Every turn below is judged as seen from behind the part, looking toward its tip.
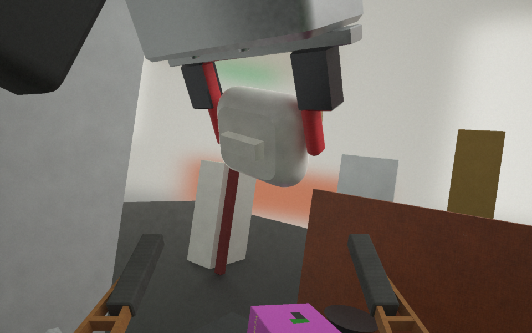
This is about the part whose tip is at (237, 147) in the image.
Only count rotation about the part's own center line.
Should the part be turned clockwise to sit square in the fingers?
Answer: Yes

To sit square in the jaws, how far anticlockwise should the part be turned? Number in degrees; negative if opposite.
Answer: -9

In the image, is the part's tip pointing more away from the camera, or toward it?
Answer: Toward
